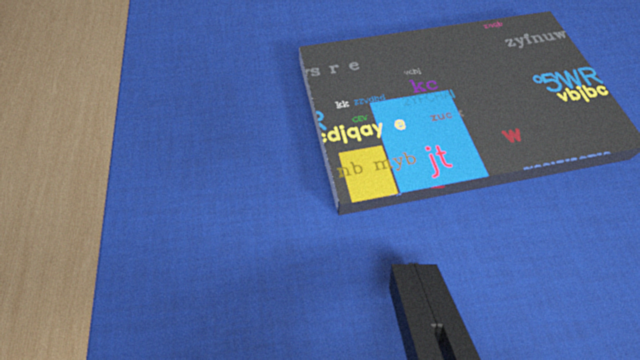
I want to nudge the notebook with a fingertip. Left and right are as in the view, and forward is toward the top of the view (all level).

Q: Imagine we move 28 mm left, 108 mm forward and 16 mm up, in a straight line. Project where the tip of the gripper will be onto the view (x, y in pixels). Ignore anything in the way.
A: (331, 28)

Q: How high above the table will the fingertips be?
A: 23 mm

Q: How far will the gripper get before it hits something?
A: About 30 mm

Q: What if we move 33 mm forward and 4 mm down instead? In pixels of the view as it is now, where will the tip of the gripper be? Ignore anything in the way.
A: (400, 196)
